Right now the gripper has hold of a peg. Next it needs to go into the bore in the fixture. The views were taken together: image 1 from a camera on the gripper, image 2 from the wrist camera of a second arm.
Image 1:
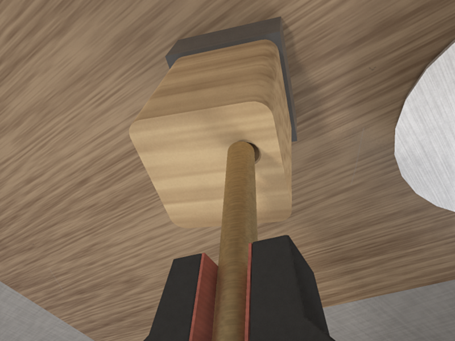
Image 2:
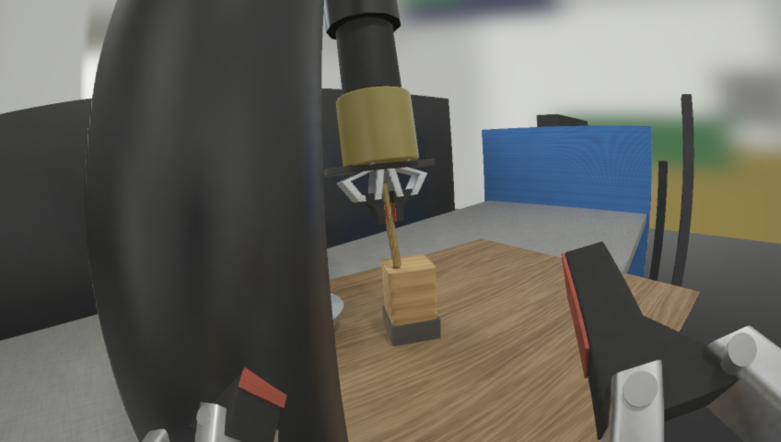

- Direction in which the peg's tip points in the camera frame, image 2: [0.18, 0.95, 0.25]

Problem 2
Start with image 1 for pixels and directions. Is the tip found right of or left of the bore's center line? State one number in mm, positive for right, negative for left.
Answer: -1.7

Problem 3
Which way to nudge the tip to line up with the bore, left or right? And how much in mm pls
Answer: Right, 1.7 mm
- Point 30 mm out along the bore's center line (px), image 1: [234, 223]
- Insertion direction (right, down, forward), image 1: [0.14, -0.62, 0.77]
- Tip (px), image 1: [240, 153]

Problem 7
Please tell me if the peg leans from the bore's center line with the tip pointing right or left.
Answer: Left

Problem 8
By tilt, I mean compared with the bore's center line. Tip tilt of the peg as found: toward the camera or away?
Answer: As found, the tip is tilted 4° away from the camera.

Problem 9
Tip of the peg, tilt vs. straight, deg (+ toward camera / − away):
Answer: -4°
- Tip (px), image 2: [397, 264]
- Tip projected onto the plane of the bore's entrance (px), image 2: [397, 268]
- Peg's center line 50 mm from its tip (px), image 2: [388, 215]

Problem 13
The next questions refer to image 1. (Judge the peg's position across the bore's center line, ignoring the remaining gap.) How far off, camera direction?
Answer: 2.4 mm too close to the camera.
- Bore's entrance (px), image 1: [246, 154]
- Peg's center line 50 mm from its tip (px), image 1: [237, 294]
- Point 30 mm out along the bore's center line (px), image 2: [394, 237]
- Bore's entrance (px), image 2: [396, 267]
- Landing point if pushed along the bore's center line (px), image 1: [242, 147]

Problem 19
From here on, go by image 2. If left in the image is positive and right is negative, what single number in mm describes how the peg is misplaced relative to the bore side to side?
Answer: -1.2 mm

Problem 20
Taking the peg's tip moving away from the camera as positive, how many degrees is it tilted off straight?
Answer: 3°

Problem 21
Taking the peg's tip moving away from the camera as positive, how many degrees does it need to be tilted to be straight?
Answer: -3°

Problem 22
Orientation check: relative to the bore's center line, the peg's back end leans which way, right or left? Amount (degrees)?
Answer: Left, 6°

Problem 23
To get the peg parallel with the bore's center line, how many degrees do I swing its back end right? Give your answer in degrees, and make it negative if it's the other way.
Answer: 6
